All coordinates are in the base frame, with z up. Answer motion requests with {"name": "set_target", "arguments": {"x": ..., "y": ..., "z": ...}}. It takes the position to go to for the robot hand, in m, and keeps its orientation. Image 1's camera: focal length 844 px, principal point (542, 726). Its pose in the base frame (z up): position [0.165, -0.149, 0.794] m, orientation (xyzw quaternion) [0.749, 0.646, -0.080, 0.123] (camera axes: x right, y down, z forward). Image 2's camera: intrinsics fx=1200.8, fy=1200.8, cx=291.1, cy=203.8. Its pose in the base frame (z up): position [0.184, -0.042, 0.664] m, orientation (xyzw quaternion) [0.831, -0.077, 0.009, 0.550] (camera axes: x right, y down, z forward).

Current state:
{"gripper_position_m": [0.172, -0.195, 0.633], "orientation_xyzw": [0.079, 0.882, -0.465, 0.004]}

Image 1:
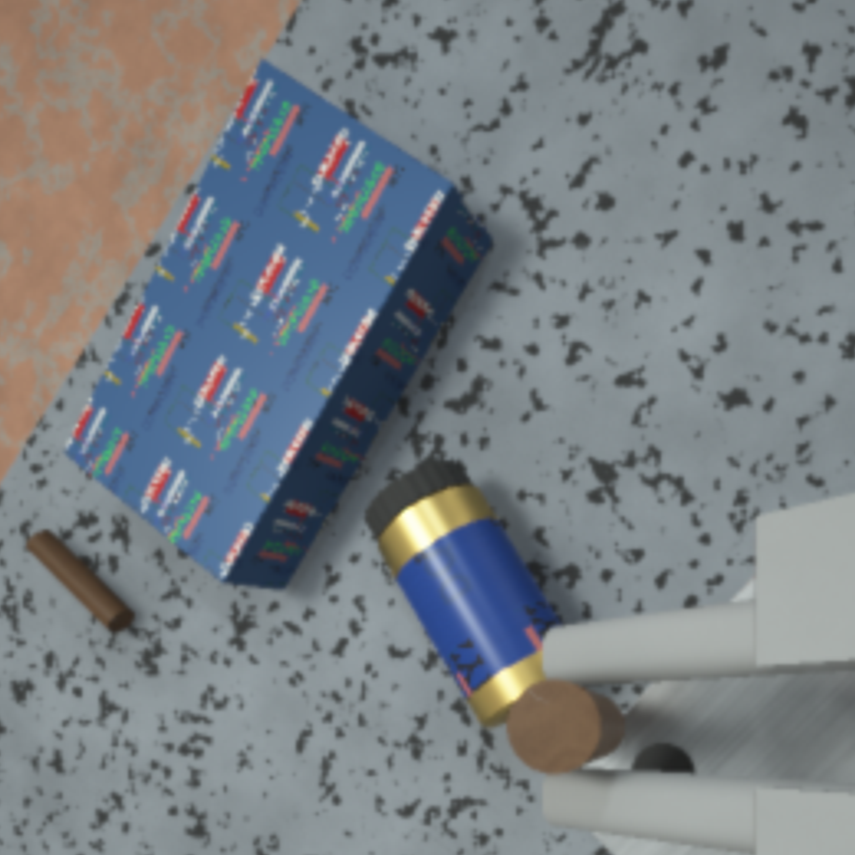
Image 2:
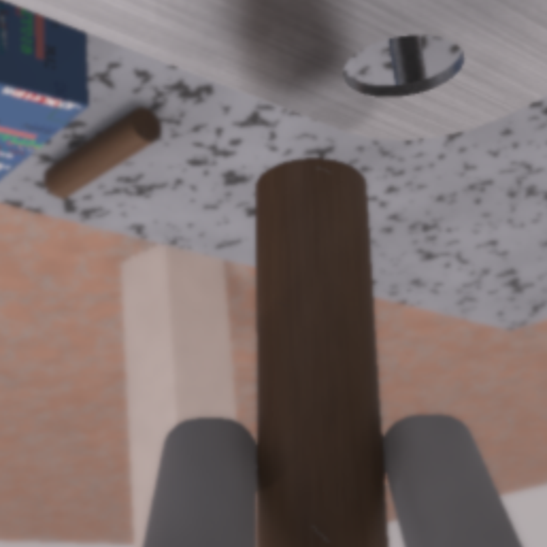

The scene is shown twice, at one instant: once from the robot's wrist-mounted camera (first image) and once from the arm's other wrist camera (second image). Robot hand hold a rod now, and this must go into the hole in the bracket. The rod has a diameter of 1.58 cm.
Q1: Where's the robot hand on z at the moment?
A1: 0.633 m

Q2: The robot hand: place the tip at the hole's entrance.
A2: {"name": "set_target", "arguments": {"x": 0.187, "y": -0.181, "z": 0.624}}
